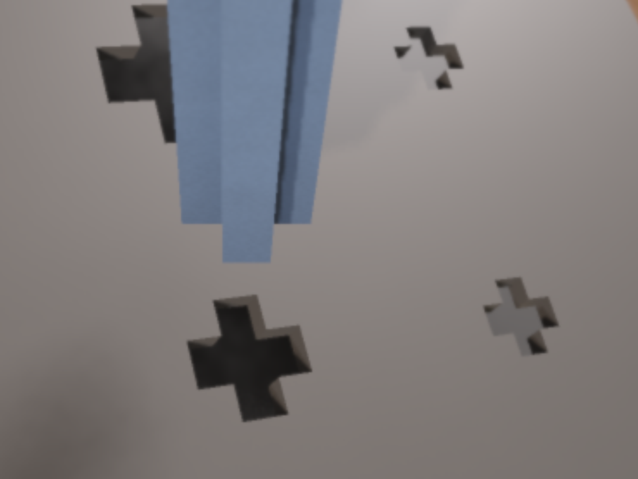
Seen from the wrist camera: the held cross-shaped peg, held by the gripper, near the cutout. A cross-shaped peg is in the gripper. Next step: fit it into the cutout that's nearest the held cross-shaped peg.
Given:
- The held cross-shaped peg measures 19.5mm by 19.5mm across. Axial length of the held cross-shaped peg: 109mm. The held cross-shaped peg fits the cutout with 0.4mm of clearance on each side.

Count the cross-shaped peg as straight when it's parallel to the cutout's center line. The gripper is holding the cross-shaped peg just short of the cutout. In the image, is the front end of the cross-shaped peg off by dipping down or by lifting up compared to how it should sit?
up
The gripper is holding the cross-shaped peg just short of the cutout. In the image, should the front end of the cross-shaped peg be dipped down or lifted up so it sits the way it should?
down
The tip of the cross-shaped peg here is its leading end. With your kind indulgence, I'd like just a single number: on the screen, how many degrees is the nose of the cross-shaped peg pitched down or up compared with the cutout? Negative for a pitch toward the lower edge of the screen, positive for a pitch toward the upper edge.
+4.0°
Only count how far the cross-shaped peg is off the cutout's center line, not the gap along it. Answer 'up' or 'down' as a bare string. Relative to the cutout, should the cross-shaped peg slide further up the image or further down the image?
down
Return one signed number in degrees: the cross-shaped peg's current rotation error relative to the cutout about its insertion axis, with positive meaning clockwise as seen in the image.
14.4
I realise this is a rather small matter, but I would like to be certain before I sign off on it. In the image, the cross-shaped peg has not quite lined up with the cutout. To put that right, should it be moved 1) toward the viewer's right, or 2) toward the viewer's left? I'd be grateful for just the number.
1
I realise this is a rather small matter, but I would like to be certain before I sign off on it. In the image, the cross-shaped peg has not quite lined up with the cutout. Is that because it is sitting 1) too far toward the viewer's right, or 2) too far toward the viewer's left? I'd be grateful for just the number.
2
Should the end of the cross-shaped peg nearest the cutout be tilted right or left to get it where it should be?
left
